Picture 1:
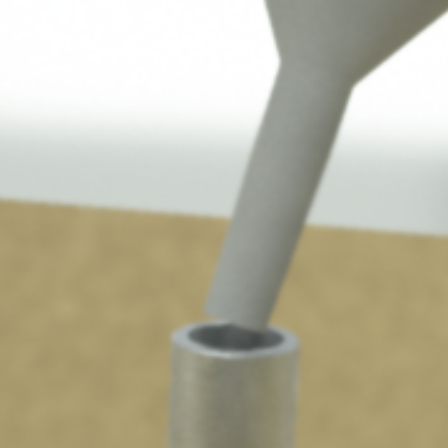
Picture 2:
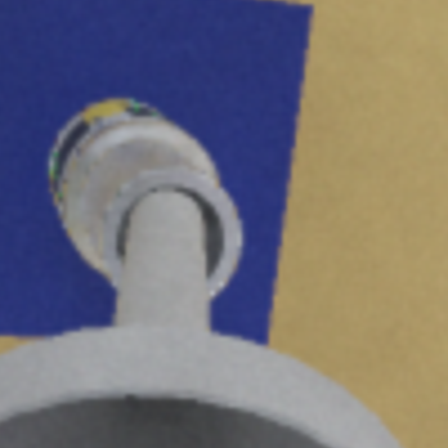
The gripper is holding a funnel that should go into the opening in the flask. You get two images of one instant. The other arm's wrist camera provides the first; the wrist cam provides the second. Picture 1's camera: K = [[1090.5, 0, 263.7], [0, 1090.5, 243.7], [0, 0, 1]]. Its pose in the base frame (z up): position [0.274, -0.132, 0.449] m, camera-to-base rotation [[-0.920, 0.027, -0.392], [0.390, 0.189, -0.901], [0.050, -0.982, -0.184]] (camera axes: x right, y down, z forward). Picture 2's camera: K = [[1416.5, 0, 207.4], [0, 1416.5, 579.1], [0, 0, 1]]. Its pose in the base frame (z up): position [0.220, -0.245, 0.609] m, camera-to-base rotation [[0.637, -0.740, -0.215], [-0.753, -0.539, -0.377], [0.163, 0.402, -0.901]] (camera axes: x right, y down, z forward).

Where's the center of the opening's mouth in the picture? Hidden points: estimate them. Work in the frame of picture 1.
(236, 336)
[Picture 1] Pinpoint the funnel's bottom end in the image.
(234, 322)
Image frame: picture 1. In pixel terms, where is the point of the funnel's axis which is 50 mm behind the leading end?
(331, 29)
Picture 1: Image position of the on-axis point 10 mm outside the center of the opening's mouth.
(238, 277)
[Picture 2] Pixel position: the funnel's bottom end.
(166, 224)
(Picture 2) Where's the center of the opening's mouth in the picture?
(170, 241)
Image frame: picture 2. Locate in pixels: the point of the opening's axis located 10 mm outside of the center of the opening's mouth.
(180, 254)
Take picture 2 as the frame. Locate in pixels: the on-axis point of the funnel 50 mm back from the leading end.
(157, 422)
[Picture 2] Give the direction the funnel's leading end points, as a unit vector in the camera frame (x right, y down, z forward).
[0.00, -0.65, 0.76]
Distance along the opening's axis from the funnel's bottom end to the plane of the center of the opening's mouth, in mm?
3.3 mm
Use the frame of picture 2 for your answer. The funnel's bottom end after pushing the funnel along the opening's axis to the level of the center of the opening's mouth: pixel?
(163, 220)
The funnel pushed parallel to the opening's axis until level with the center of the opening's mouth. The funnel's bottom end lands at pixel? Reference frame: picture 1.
(233, 341)
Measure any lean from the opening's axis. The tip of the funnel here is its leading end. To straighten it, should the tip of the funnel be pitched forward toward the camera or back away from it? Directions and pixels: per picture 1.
The tip should be pitched back away from the camera.
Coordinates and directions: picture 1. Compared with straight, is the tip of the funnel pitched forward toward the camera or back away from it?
The tip is pitched forward toward the camera.
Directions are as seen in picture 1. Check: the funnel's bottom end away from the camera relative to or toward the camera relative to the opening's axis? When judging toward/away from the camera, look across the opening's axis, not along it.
toward
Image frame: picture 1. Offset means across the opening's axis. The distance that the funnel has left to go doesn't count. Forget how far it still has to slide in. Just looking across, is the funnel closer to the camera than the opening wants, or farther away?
closer
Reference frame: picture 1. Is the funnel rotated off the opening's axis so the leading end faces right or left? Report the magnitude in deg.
left, 16 degrees
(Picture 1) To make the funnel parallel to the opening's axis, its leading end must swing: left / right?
right
